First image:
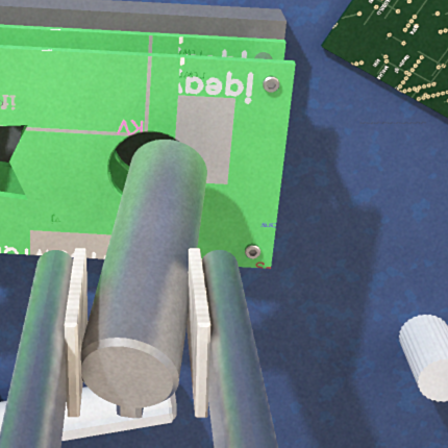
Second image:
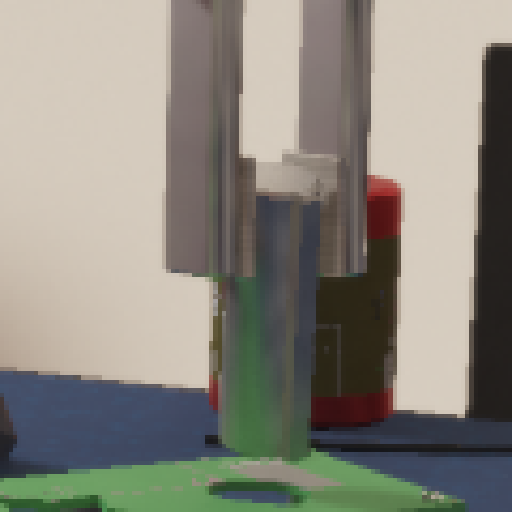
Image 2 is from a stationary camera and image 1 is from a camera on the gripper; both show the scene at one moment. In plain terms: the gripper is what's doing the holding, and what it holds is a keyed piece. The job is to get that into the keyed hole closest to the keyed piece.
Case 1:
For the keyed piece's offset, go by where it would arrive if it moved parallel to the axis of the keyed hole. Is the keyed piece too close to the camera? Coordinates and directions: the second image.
No.

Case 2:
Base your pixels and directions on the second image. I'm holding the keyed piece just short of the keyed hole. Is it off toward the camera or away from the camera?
It's off away from the camera.

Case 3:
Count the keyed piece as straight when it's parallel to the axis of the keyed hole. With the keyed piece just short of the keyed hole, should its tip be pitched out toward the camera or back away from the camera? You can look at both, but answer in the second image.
Out toward the camera

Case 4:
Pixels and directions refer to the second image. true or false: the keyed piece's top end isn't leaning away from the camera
true

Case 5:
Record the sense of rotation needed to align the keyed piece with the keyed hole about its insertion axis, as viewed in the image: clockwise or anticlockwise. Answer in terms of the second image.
clockwise

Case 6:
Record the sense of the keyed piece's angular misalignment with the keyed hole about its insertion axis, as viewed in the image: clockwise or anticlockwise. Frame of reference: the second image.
anticlockwise
